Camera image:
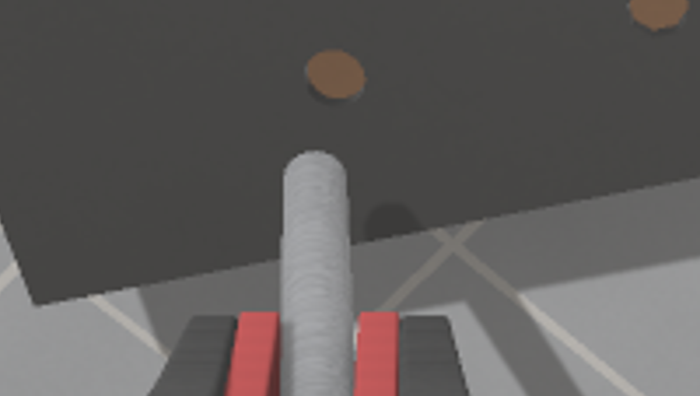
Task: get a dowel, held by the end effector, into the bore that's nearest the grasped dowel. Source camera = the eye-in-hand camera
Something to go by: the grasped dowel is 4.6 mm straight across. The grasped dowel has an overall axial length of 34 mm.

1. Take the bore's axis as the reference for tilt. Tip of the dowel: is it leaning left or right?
Left.

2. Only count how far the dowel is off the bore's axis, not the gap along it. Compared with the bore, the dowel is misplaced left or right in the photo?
Right

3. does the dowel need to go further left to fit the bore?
yes

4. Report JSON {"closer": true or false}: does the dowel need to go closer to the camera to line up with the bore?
{"closer": true}

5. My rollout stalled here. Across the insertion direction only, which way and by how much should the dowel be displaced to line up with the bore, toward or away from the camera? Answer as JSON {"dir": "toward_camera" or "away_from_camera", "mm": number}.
{"dir": "toward_camera", "mm": 3.0}
